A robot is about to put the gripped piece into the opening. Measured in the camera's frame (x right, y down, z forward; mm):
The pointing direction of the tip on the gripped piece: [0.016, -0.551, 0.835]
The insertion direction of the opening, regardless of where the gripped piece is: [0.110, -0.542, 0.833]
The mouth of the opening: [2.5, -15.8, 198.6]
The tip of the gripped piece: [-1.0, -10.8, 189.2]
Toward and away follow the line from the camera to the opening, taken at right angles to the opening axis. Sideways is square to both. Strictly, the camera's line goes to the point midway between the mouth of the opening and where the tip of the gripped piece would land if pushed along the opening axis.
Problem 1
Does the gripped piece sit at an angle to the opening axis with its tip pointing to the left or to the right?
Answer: Left
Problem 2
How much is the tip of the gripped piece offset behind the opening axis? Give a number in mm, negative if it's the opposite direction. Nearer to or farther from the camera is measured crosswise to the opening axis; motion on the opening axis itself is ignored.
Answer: -0.5
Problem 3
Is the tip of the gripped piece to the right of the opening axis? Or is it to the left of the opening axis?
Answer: Left
